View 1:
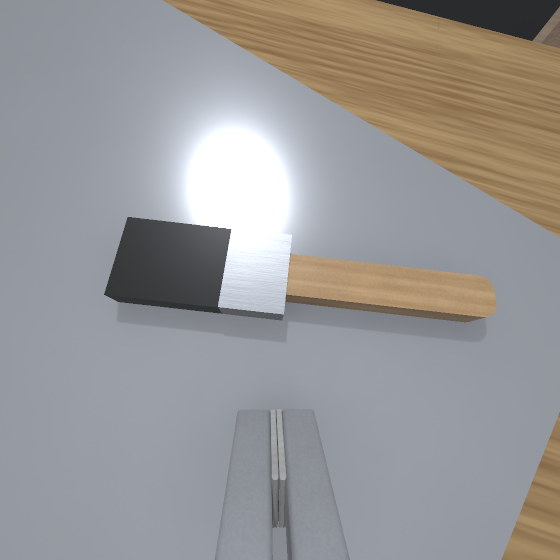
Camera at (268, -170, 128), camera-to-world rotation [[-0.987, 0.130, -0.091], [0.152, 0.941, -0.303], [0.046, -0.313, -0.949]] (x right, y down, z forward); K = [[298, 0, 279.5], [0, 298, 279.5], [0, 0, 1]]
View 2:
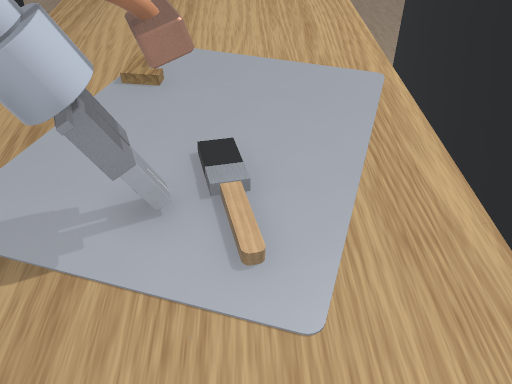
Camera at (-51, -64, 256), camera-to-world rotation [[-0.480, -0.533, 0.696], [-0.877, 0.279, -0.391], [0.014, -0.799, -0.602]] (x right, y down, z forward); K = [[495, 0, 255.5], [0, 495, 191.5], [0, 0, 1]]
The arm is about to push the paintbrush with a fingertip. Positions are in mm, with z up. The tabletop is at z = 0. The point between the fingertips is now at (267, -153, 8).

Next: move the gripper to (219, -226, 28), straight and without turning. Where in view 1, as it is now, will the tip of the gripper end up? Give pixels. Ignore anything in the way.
(371, 210)

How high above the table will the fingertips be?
28 mm

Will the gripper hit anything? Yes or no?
No

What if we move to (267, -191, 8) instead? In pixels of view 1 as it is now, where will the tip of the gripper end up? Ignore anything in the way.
(261, 324)

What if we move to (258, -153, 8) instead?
(299, 424)

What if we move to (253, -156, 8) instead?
(310, 413)
